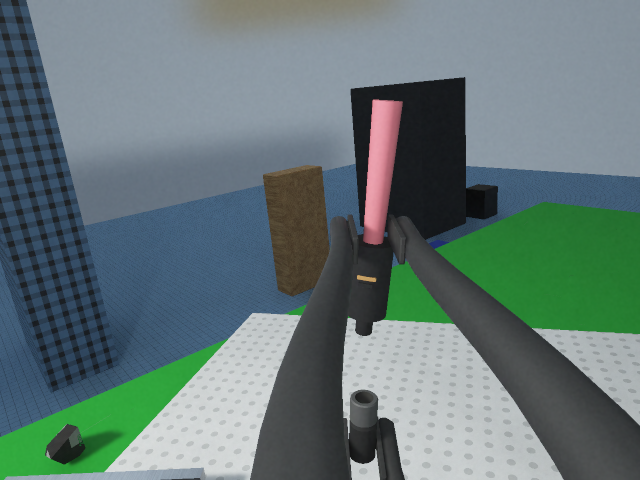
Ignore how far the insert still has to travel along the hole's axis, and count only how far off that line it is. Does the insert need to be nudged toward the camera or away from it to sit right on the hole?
Toward it
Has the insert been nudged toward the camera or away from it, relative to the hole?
Away from it
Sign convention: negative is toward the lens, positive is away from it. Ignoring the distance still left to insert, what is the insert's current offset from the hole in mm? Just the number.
6.6
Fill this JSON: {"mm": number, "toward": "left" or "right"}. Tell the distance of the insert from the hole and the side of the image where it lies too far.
{"mm": 1.1, "toward": "left"}
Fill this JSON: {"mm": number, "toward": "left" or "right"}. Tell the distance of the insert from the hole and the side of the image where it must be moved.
{"mm": 1.1, "toward": "right"}
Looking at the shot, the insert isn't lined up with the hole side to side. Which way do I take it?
Right
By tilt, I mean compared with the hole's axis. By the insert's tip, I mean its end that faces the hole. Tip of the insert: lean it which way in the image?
Right
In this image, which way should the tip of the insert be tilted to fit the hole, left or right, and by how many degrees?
Right, 3 degrees
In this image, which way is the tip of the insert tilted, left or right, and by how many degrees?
Left, 3 degrees
